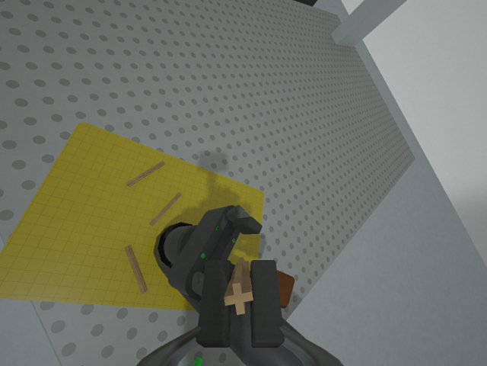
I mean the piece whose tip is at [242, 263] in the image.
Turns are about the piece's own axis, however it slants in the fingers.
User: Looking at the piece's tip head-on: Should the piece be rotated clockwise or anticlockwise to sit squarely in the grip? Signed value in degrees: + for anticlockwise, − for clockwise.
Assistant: 10
